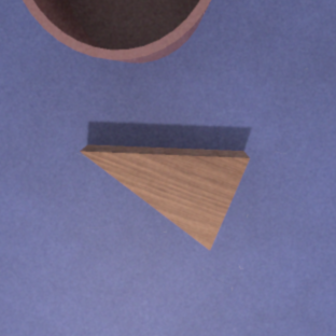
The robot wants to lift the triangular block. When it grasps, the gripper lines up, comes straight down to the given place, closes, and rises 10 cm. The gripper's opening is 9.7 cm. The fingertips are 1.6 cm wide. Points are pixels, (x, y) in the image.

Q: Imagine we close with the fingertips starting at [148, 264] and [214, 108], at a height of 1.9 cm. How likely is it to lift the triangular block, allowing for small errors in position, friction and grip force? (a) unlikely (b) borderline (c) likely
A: b
